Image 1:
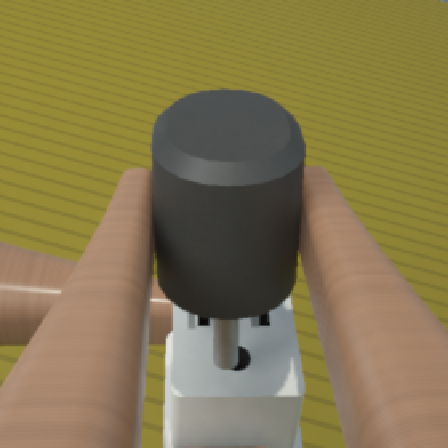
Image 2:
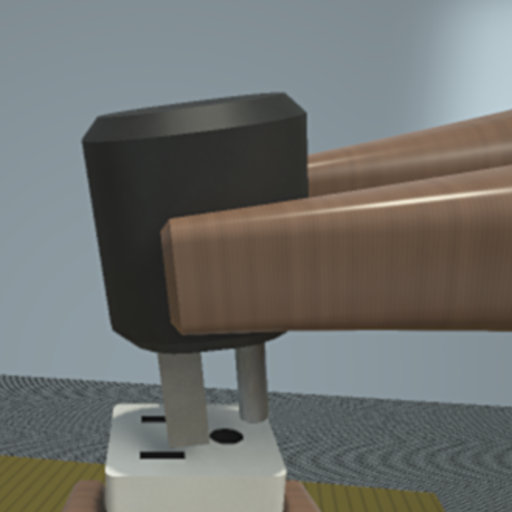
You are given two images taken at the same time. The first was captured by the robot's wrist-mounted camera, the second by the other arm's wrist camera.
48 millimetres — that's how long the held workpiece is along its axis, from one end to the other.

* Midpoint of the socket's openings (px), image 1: (234, 332)
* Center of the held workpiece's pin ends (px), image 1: (224, 337)
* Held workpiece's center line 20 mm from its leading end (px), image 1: (225, 256)
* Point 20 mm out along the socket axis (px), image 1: (240, 264)
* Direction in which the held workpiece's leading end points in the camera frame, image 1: [0.00, 0.91, 0.40]
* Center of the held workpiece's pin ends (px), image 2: (218, 421)
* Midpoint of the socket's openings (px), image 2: (192, 436)
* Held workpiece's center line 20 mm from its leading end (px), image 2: (208, 306)
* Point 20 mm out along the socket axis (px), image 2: (194, 324)
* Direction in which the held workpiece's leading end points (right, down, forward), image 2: [0.12, 0.90, 0.41]
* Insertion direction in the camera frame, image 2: [0.00, 0.92, 0.39]
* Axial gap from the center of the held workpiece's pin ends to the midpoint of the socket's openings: 4.1 mm
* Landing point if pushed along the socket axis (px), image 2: (217, 443)
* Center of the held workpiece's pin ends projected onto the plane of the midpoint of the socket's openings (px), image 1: (223, 350)

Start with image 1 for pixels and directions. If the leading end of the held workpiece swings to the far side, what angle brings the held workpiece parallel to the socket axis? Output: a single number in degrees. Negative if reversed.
+7

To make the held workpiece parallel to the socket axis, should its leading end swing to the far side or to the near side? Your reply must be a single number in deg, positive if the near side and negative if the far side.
-7

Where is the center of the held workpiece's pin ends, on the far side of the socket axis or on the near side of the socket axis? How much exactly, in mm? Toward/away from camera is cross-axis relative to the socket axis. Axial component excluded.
4.4 mm to the near side

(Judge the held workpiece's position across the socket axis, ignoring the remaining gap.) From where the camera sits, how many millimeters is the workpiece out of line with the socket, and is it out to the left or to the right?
2.0 mm, to the left

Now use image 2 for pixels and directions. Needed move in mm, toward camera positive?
-2.2 mm

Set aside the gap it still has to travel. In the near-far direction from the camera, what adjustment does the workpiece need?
Move it farther from the camera.

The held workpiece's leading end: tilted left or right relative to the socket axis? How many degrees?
7° right

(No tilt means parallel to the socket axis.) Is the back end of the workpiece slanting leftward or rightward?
It slants leftward.
